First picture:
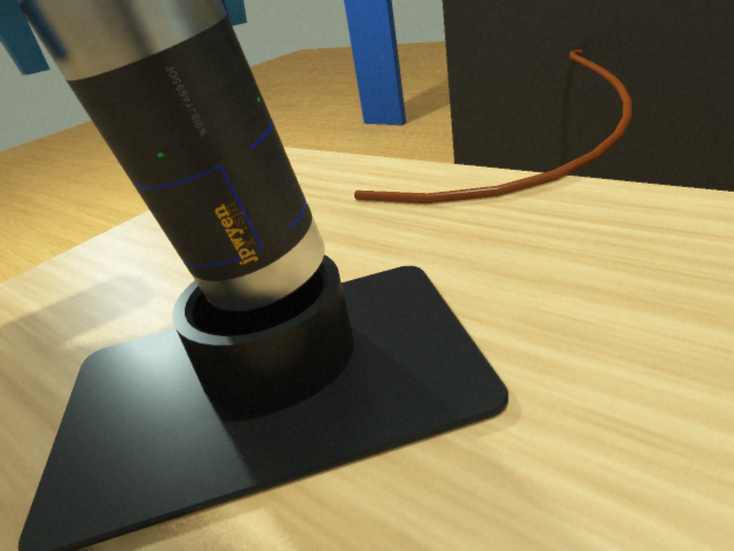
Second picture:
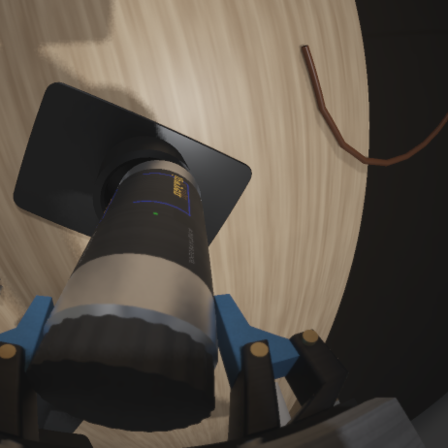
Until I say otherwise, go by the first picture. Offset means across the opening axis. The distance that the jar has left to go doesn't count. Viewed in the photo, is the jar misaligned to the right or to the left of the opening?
Right

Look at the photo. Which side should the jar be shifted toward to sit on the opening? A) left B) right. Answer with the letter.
A

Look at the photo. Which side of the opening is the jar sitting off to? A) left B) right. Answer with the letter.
B

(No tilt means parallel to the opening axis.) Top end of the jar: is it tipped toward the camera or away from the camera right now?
toward

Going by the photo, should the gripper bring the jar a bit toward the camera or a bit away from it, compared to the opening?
A bit toward the camera, 5 mm.

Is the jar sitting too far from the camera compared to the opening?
Yes

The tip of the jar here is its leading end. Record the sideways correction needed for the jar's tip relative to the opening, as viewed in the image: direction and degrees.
Left, 9°

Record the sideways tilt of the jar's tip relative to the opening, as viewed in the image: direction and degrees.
Right, 9°
